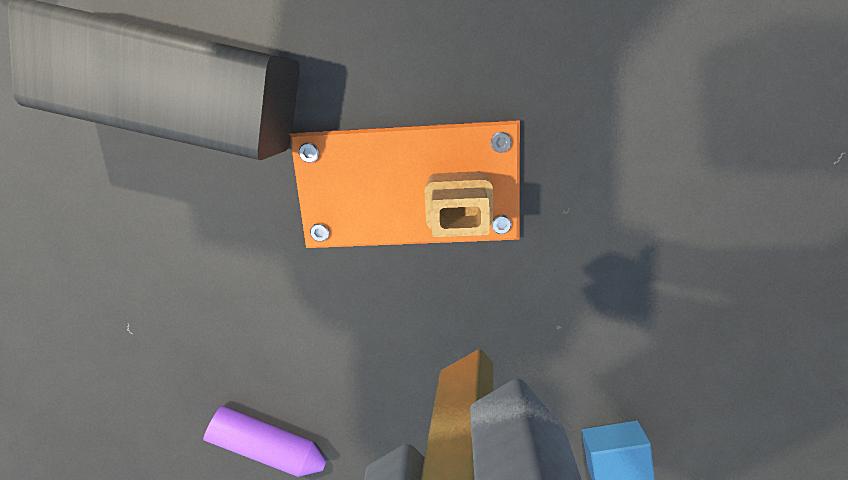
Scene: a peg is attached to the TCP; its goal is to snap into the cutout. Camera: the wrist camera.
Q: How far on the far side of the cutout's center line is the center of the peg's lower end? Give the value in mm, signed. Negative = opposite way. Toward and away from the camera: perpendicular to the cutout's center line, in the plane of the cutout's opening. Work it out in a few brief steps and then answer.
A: Tip at x=466, y=368, cutout at x=460, y=217
Gap along the axis ≈ 40.4 mm
Pushed straight in, it lands at x=460, y=275
Its miss has a component of 57.6 px further from the camera
Scale that way ≈ 3.85 px/mm
Offset = 57.6 / 3.85 = 15.0 mm
Answer: 15.0
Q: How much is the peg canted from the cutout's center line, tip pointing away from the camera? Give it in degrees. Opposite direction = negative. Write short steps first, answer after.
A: If it were straight, the peg would be seen about 34° from end-on
It's seen about 37° from end-on
Its tail end leans 37 - 34 = 3° further from the camera, so its tip points nearer to the camera
Answer: -3
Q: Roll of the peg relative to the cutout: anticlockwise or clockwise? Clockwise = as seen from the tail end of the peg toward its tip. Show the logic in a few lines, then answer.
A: Across its tip, its midline runs from x=445, y=379 to x=488, y=356
Matched to the cutout, that would run from x=440, y=367 to x=493, y=369
So it's rolled about 35° anticlockwise
Answer: anticlockwise
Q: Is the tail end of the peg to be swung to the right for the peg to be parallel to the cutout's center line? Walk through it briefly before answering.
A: Tip at x=466, y=368
20 mm back along its center line: x=456, y=465
If it were straight, that would be at x=472, y=459
The difference has a component of 16.4 px to the left
At about 7.89 px/mm, that's 16.4 / 7.89 = 2.1 mm
Its tail end leans asin(2.1 / 20) = 6° that way, so its tip points to the right
Answer: yes
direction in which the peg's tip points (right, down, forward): [0.15, -0.37, 0.92]
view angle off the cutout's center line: 15°
